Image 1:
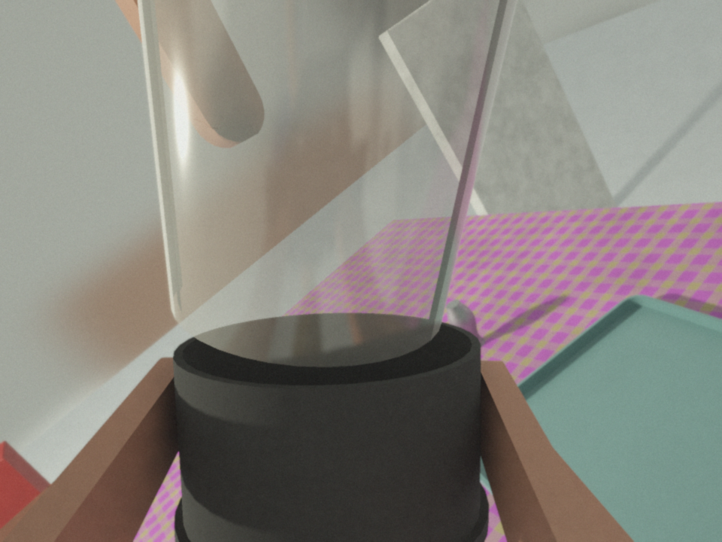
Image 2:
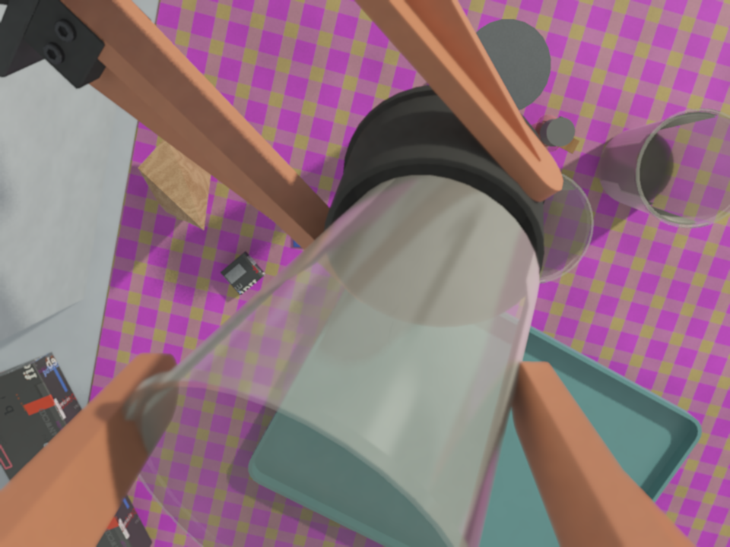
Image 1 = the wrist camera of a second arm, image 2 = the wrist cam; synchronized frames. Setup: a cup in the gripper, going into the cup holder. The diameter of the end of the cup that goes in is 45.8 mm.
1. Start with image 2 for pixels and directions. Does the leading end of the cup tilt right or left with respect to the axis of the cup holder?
Right
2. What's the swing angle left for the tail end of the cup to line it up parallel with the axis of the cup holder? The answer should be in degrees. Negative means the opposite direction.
-14
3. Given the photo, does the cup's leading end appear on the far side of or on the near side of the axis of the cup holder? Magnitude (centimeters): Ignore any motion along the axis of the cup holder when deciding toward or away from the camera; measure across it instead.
0.24 cm to the near side
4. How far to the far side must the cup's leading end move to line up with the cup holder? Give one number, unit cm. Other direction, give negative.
0.24
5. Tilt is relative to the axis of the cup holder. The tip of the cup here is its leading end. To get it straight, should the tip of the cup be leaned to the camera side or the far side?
Lean it 3° to the camera side.
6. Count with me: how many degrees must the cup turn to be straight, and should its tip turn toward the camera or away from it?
3 degrees, toward the camera.
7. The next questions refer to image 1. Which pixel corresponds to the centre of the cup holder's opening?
(328, 341)
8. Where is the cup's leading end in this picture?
(309, 301)
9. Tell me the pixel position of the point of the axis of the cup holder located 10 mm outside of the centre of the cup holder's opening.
(327, 284)
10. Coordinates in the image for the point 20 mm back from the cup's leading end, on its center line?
(317, 187)
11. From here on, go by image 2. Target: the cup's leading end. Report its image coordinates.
(436, 266)
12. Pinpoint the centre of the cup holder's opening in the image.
(430, 252)
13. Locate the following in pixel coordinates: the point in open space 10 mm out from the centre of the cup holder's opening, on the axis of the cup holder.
(425, 281)
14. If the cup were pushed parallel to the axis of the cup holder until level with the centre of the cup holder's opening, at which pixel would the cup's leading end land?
(439, 246)
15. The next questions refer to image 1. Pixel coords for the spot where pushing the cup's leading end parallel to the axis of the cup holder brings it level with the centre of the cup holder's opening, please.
(311, 341)
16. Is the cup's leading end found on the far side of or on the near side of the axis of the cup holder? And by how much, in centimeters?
0.03 cm to the far side
